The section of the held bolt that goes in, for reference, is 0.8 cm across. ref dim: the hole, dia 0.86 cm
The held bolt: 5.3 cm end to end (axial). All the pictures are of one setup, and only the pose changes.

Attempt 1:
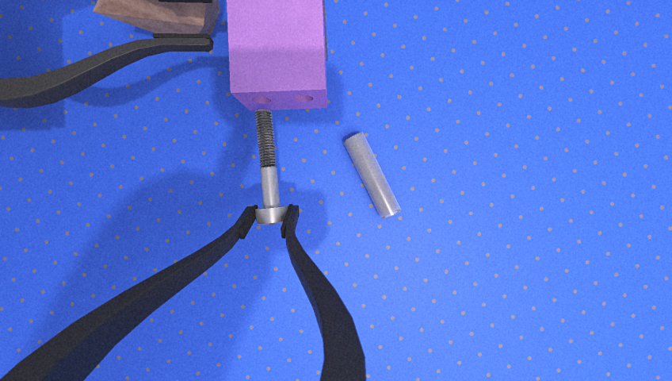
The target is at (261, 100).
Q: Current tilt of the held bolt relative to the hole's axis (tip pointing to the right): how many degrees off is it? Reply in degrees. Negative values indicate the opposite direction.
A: -3

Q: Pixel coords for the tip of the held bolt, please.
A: (263, 111)

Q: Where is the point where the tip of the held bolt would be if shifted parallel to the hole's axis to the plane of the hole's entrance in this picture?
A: (263, 102)

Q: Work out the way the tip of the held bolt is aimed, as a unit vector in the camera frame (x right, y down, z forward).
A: [-0.09, -1.00, 0.01]

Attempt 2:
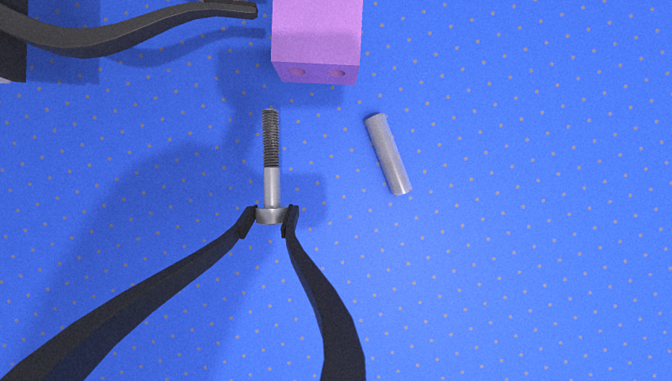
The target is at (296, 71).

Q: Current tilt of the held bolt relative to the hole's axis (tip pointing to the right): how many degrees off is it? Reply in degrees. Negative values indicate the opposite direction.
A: -3

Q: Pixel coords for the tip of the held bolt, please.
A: (270, 110)

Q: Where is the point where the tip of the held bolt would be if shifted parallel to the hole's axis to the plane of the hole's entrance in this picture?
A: (271, 64)

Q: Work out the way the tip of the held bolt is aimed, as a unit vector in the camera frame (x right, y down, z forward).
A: [-0.02, -1.00, -0.01]

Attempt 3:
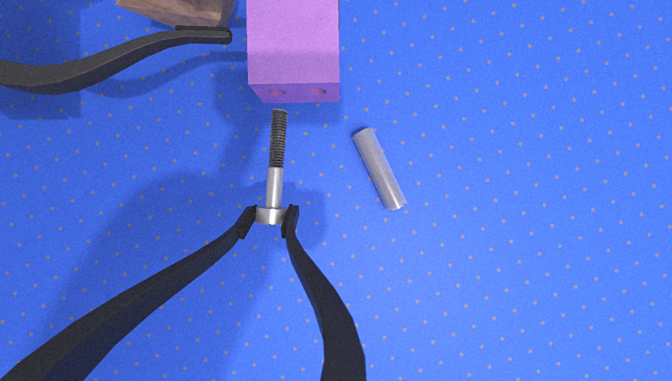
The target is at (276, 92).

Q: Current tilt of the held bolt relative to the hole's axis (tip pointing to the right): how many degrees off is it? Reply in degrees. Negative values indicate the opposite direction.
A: +5

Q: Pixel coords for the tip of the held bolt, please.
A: (280, 111)

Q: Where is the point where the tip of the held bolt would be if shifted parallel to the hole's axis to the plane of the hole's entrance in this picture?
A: (279, 90)

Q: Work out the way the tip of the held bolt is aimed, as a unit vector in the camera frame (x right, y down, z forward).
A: [0.08, -1.00, -0.01]

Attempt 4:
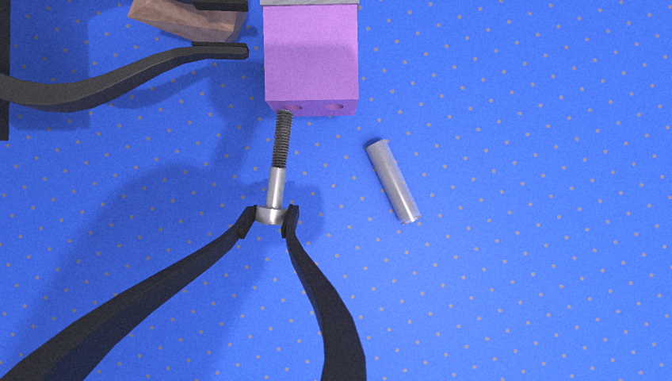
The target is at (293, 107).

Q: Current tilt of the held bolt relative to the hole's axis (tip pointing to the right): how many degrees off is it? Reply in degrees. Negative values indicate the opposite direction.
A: +8

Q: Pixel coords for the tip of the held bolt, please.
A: (285, 111)

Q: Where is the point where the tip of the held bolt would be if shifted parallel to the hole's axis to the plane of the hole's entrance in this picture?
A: (285, 107)

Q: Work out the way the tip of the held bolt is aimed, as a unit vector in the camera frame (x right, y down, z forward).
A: [0.13, -0.99, -0.01]

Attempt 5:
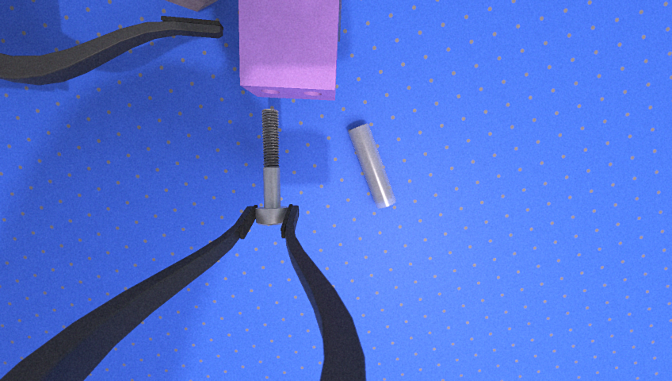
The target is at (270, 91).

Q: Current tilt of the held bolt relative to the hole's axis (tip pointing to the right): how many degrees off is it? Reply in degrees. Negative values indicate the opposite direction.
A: -1

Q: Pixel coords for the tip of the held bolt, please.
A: (270, 110)

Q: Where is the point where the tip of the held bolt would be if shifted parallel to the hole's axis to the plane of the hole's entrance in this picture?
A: (270, 91)

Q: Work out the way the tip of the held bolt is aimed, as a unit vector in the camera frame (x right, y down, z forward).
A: [-0.02, -1.00, -0.01]

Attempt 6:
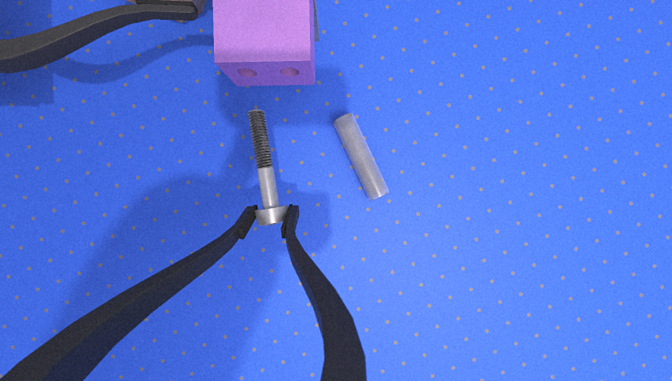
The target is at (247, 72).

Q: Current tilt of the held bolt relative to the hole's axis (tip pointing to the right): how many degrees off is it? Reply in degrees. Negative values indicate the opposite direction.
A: -8

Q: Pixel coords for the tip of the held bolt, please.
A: (256, 112)

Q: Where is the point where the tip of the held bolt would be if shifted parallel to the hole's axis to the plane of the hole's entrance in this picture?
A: (255, 74)

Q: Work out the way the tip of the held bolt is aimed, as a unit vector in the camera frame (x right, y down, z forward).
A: [-0.16, -0.99, -0.02]

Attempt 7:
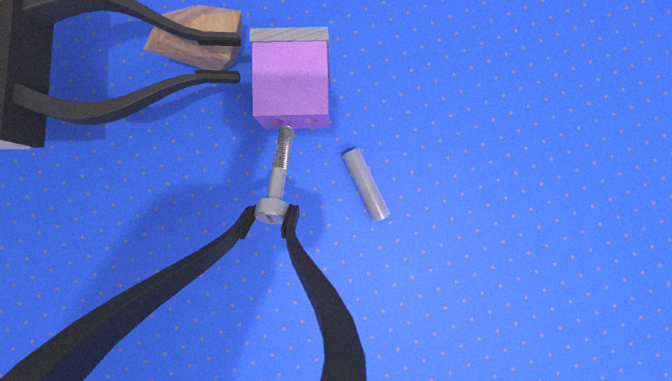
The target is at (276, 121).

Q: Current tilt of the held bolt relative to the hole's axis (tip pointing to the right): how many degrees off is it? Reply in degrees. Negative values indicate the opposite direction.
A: +9

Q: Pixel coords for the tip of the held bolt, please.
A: (286, 129)

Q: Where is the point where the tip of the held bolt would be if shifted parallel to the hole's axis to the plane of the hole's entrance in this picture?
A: (286, 118)

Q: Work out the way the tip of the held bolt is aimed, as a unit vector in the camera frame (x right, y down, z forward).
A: [0.05, -0.89, 0.45]

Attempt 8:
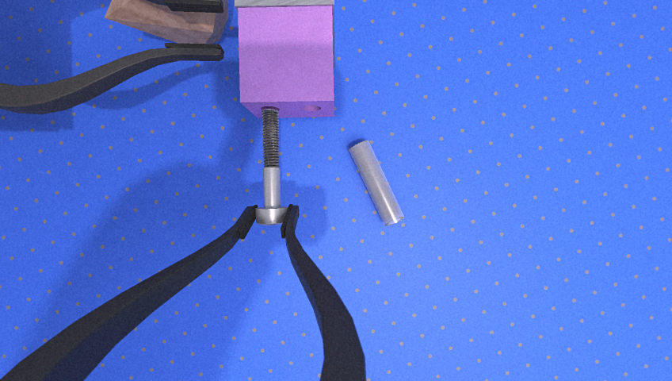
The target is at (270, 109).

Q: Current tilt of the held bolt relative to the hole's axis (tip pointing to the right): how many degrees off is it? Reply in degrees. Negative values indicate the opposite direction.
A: 0

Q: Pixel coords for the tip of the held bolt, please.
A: (270, 110)

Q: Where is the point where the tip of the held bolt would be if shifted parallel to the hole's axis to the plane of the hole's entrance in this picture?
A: (270, 109)

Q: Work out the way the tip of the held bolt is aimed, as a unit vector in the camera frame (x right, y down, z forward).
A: [-0.02, -1.00, -0.01]
